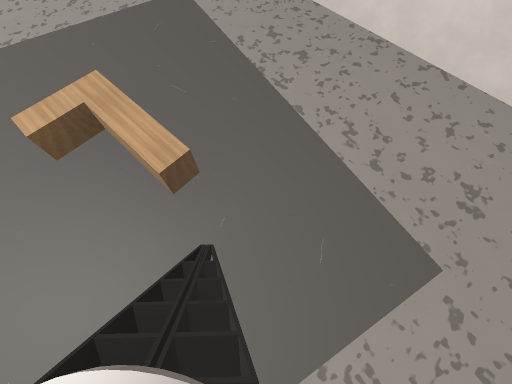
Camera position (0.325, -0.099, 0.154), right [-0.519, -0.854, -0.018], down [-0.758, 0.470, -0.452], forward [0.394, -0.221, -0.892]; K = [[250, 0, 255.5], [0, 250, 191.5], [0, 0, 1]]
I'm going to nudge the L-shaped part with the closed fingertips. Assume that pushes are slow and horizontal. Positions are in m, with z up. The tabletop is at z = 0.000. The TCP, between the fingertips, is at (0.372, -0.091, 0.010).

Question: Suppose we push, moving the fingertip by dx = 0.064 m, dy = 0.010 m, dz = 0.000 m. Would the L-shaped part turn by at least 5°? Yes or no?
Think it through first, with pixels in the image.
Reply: The push goes from (207, 249) to (151, 177).
In the image, it goes mostly up.
The center of mass is at (113, 127). Projected to the push's height, it's at (116, 131).
The push's line passes through the center of mass.
Pushing up, through the center of mass, slides it with almost no turn.
Answer: No
